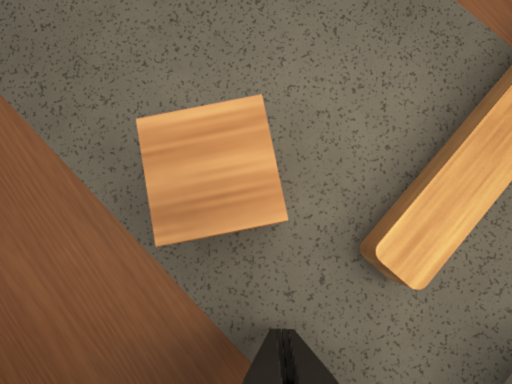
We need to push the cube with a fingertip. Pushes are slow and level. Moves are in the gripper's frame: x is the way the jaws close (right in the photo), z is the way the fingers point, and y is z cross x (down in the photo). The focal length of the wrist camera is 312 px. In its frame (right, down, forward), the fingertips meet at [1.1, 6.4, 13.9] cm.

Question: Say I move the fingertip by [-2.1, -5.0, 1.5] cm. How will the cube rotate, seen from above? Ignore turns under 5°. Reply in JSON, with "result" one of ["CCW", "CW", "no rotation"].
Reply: {"result": "no rotation"}

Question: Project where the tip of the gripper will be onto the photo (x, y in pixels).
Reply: [235, 217]

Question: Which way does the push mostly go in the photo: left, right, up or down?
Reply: up

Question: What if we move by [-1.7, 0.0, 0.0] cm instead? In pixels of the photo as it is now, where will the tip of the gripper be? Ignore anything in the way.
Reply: [243, 333]

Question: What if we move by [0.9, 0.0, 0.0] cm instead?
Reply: [302, 334]
